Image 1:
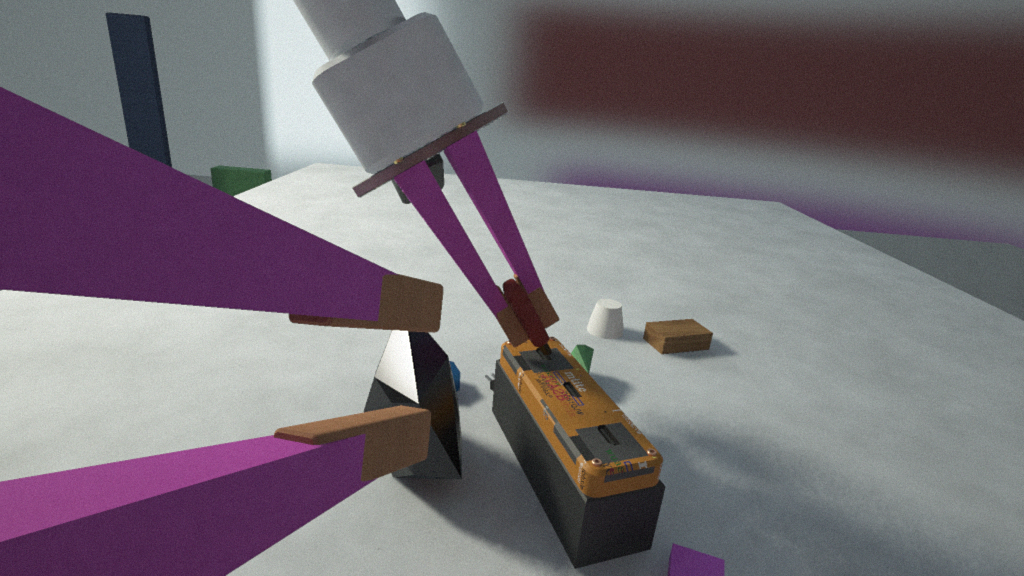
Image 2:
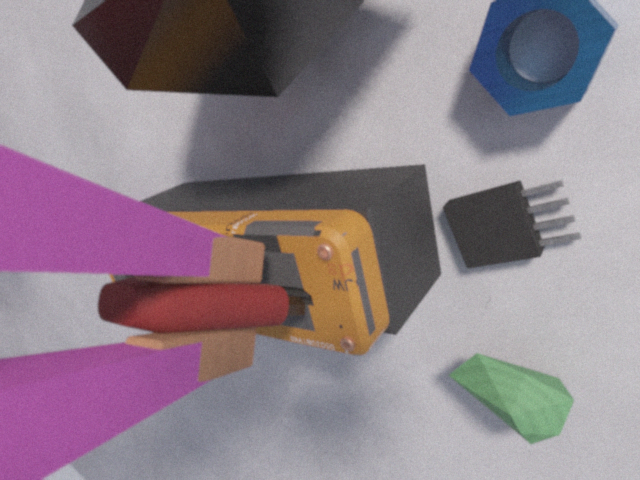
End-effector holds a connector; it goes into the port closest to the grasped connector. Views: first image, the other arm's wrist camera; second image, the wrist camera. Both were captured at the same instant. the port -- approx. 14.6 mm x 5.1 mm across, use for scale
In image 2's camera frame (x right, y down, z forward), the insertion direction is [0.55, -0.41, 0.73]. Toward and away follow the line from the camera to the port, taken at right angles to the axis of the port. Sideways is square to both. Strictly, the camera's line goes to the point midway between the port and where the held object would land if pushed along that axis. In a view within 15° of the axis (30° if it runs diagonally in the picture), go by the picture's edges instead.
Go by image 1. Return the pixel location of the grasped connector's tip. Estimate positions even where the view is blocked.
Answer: x=544, y=349

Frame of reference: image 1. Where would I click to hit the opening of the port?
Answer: x=542, y=354

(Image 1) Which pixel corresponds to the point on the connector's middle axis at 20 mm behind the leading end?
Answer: x=530, y=322

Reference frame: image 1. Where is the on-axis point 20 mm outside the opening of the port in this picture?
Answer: x=546, y=321

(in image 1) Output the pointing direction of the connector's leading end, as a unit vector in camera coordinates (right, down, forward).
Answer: [0.41, 0.77, 0.49]

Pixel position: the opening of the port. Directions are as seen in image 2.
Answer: x=290, y=294

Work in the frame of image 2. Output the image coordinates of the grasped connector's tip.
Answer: x=285, y=303

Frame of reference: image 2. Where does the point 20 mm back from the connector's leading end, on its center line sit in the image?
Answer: x=227, y=303

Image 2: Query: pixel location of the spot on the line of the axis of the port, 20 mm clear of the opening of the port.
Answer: x=239, y=337

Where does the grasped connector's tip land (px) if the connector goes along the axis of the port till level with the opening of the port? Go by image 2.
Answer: x=292, y=297

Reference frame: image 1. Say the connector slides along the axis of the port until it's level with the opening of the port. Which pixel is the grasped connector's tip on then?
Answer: x=543, y=353

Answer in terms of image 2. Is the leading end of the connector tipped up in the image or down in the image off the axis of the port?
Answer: Down

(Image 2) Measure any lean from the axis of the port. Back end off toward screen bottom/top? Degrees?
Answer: Toward screen top, 25°

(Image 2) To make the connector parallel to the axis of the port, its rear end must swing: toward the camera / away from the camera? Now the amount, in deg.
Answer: 18° away

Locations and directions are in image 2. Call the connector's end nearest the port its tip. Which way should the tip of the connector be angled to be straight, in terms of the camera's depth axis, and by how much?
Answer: Toward the camera, 18°

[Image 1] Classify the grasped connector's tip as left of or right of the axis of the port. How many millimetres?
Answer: 0.6 mm right
